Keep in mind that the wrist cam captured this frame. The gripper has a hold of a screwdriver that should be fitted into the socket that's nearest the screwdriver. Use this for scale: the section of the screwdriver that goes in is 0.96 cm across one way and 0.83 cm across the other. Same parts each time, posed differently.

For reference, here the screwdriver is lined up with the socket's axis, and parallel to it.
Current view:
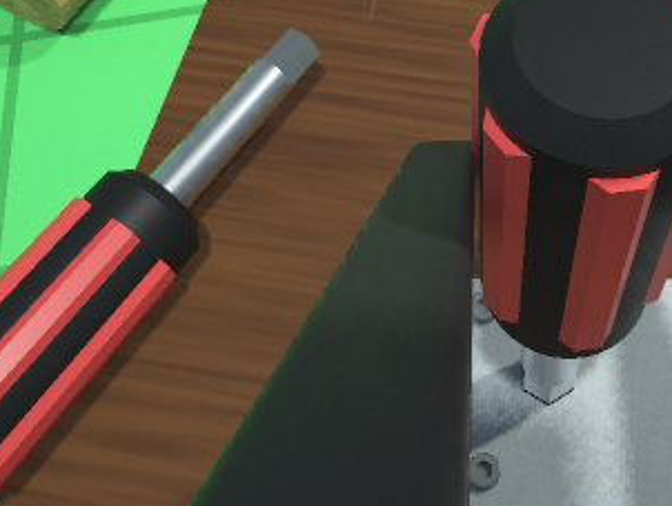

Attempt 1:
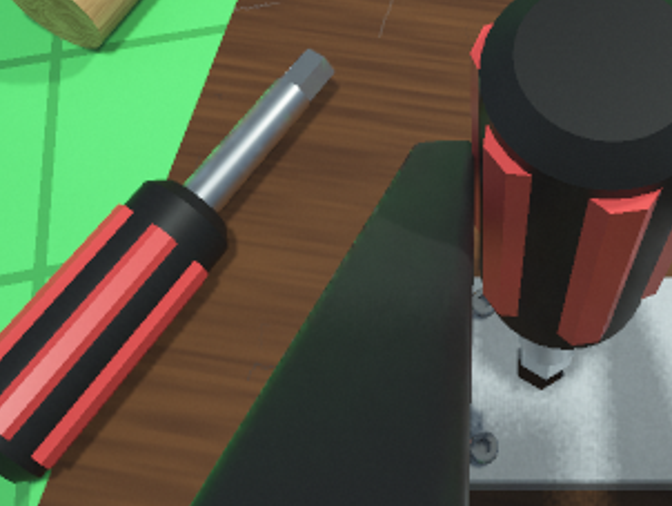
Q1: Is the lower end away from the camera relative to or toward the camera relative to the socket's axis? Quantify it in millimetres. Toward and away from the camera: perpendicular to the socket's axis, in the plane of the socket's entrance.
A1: Toward, 3.8 mm

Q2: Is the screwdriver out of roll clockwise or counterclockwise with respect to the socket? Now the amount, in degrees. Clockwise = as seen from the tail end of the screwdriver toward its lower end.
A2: 0°

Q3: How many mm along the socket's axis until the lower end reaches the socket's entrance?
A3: 19.9 mm
